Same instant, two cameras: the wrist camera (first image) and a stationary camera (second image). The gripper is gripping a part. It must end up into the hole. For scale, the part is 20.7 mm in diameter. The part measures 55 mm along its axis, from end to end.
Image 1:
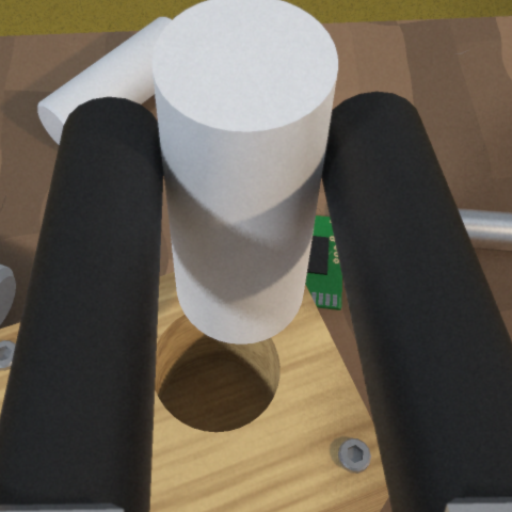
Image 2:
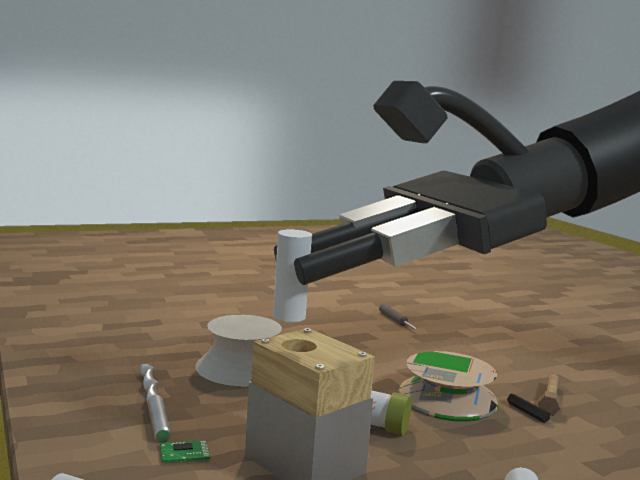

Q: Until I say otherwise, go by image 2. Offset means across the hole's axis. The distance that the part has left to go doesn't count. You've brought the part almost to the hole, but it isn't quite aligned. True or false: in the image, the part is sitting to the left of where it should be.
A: True

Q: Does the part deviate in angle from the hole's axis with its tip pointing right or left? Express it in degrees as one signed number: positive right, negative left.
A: 0

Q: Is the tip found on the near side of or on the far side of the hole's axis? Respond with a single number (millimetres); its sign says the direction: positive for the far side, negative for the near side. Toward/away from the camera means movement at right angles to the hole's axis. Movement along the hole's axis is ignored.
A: 1
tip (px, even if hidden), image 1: (239, 286)
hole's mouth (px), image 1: (215, 366)
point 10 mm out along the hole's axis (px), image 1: (215, 342)
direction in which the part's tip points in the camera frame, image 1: [0.03, 0.63, 0.77]
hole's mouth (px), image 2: (299, 345)
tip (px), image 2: (289, 317)
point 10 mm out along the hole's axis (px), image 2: (300, 330)
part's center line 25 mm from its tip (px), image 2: (291, 279)
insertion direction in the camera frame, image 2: [-0.07, 0.97, 0.21]
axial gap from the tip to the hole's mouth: 18 mm
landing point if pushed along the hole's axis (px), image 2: (287, 344)
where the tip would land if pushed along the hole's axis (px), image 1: (237, 331)
